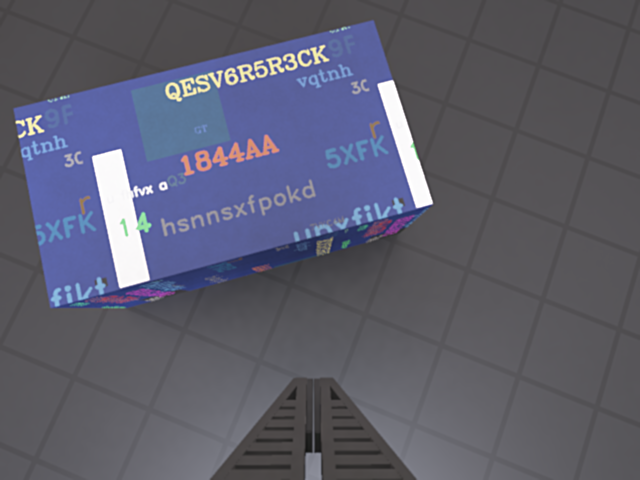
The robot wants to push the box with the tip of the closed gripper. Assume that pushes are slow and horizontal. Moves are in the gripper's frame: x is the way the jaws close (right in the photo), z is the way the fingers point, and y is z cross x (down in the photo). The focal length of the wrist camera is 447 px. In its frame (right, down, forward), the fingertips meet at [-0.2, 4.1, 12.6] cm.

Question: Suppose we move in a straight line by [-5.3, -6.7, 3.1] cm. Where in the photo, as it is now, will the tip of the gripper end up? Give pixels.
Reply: [138, 134]

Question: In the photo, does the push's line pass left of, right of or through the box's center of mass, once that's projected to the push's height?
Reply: Left of it

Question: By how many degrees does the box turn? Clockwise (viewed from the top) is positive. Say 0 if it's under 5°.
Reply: 39
